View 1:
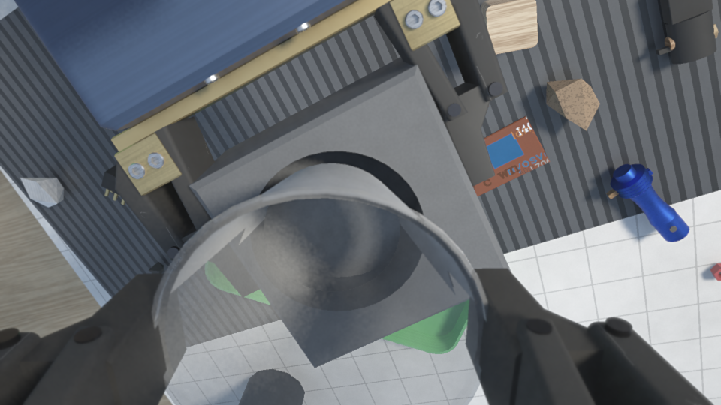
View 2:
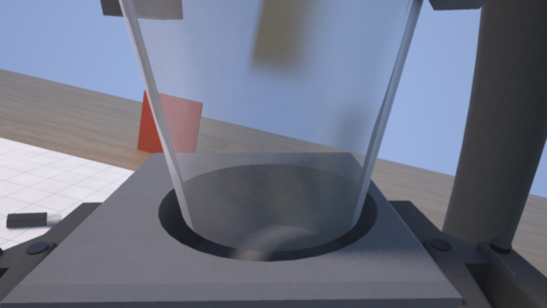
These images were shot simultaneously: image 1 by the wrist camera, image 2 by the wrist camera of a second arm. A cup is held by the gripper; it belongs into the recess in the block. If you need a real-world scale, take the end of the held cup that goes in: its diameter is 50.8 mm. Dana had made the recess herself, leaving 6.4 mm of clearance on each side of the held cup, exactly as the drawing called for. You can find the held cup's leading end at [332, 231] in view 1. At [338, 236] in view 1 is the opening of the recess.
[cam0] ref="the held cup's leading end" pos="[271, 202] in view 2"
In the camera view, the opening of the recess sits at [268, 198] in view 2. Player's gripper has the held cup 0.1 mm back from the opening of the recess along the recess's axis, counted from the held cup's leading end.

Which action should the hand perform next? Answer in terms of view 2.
It's lined up and straight, so slide it straight in.
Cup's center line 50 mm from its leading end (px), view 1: [326, 309]
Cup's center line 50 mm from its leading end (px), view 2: [271, 20]
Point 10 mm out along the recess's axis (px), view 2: [268, 167]
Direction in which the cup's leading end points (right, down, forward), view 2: [0.00, 0.95, 0.30]
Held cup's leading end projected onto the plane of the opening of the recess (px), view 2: [271, 202]
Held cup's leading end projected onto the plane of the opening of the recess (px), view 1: [332, 231]
